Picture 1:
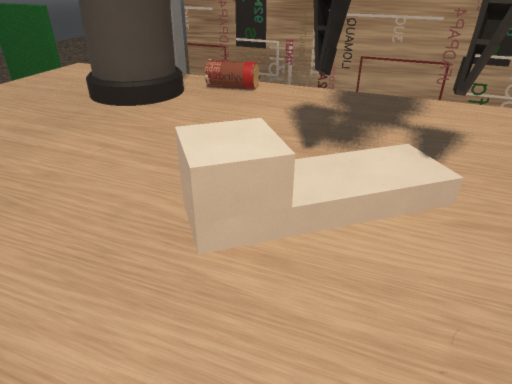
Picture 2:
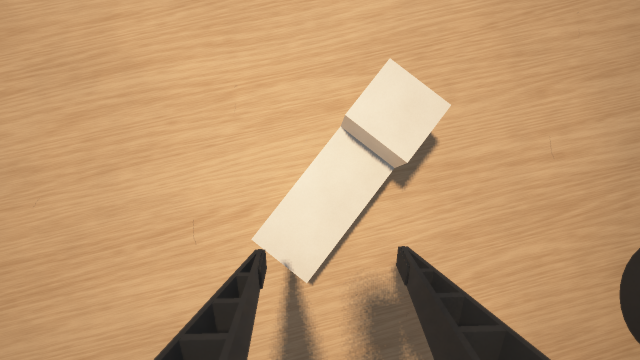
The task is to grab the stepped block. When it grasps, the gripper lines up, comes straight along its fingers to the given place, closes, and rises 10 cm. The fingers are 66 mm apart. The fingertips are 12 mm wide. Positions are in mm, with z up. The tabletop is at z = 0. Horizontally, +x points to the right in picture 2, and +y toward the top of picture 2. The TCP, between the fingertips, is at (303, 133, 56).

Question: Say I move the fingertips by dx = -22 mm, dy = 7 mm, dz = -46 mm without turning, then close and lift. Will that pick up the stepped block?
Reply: No

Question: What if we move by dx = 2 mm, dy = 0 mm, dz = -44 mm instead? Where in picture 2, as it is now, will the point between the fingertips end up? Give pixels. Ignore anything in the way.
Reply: (330, 243)

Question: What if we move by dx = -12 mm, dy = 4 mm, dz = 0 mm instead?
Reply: (308, 250)

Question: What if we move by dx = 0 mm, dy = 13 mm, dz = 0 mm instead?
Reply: (331, 231)

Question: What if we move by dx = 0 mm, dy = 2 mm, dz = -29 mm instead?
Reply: (328, 244)

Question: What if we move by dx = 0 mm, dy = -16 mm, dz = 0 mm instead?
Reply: (332, 289)

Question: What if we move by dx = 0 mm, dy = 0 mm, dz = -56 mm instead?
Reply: (325, 242)

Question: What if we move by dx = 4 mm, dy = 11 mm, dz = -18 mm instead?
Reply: (336, 232)

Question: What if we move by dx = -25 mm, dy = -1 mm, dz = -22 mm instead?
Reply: (285, 252)
